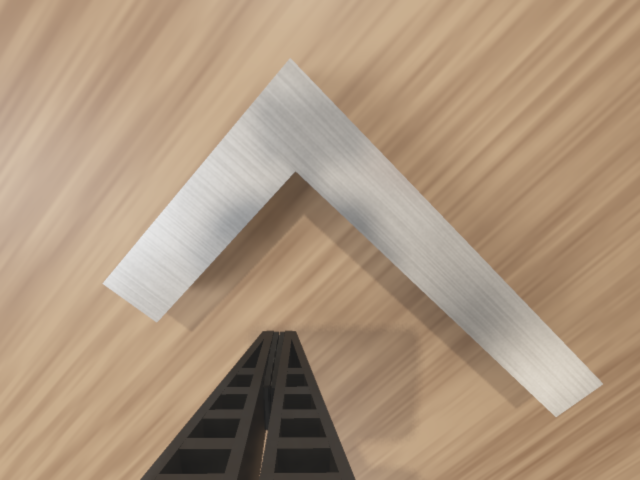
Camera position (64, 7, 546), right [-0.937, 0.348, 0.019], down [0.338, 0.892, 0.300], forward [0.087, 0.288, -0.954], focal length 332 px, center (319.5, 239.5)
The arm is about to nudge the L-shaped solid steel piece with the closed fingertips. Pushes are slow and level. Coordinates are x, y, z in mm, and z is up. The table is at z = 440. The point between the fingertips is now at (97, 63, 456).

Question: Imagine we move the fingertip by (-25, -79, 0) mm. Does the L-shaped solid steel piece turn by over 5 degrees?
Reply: Yes.

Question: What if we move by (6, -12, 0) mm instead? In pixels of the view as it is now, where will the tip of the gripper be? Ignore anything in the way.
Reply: (245, 324)

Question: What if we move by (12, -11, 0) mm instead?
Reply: (230, 332)
